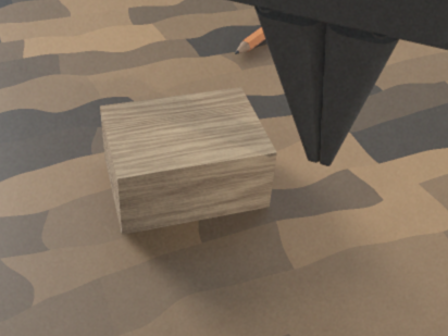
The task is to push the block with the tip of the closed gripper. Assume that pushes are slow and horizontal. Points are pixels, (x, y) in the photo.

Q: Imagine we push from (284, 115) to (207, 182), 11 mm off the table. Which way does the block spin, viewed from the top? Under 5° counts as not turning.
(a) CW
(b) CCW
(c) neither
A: a
